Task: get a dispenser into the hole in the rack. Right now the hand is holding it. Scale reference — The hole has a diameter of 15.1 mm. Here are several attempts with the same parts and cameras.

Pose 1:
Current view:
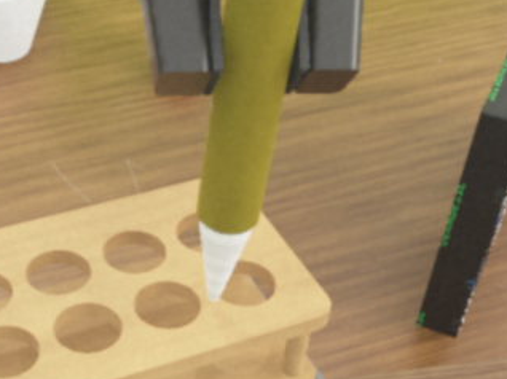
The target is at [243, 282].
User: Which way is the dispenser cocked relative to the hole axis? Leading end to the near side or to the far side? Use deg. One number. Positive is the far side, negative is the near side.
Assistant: -1

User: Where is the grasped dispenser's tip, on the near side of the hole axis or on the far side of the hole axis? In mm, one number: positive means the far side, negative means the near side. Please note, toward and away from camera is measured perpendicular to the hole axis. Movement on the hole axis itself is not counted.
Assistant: -8.2

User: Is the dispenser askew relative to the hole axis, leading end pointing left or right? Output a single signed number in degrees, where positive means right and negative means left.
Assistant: -3
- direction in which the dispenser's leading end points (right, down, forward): [-0.07, 0.72, 0.69]

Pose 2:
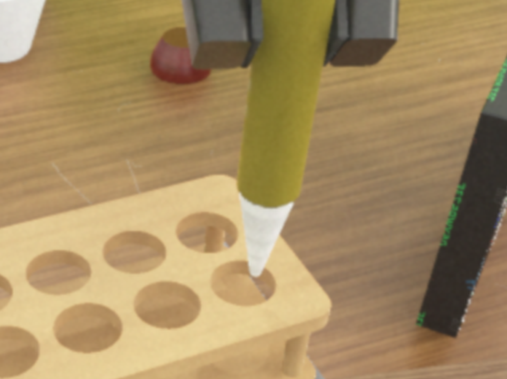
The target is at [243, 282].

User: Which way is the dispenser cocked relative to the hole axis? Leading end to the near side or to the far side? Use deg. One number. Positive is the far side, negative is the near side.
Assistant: 0

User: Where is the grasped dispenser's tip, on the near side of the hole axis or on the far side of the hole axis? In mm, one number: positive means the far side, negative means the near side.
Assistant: -2.9

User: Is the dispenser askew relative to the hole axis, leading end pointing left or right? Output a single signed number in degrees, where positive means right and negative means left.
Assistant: 0
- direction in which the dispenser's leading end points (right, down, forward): [-0.02, 0.71, 0.70]
